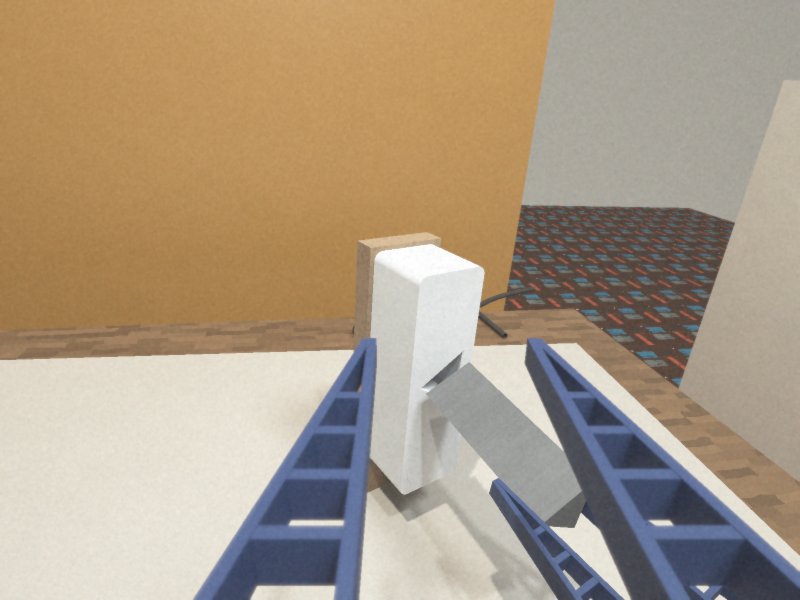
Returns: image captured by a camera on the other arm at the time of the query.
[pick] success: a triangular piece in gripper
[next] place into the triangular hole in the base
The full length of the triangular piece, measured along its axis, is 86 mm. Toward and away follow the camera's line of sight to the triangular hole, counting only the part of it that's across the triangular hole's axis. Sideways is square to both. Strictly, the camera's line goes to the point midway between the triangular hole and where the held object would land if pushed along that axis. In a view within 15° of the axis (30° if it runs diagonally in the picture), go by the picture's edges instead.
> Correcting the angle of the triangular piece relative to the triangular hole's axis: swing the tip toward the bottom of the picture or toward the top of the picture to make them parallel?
down
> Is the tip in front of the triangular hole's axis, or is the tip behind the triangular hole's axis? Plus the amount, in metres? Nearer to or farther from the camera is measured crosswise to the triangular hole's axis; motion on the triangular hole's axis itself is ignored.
0.002 m in front
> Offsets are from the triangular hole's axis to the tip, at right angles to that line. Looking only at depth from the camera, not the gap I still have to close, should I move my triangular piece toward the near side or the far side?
Toward the far side.
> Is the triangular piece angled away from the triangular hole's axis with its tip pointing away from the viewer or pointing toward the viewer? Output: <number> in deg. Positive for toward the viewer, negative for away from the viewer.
0
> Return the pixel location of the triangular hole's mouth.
[447, 379]
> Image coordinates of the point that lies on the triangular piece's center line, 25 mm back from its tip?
[479, 416]
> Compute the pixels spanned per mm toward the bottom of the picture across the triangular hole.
1.8
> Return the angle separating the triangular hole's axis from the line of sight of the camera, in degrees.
52
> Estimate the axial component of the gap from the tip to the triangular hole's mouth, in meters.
0.006
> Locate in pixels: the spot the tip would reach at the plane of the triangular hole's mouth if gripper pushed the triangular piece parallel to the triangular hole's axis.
[444, 381]
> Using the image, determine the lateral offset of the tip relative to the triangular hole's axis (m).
0.002
